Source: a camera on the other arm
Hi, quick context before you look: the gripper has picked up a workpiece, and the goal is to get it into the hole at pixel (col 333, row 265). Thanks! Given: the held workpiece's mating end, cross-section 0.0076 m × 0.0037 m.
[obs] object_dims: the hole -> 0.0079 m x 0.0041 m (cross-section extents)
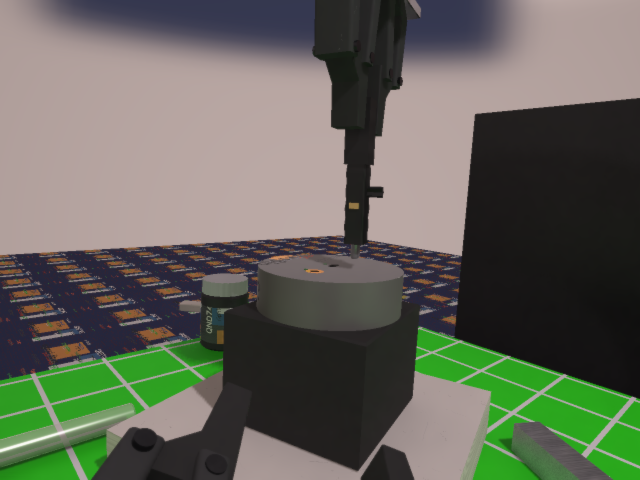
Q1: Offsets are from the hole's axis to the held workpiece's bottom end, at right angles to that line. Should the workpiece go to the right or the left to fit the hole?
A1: It should go to the left.
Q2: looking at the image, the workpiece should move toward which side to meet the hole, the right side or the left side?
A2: the left side
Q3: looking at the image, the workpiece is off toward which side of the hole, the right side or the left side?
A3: the right side
